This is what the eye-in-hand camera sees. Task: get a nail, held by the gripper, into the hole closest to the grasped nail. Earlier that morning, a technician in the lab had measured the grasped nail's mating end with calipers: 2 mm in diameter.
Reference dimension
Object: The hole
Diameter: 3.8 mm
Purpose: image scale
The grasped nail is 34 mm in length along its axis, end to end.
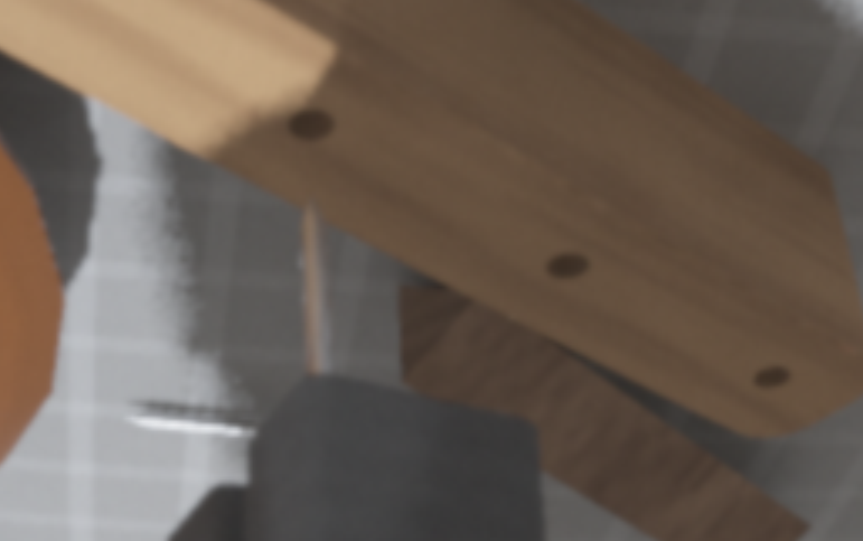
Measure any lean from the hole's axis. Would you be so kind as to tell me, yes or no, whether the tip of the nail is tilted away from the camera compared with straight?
Yes
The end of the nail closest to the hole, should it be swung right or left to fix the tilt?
It should be swung right.
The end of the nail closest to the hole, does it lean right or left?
It leans left.
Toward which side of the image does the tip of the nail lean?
Left
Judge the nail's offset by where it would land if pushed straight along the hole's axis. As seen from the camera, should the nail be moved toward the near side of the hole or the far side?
near
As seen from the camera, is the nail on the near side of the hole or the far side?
far
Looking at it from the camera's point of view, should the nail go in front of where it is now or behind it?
front
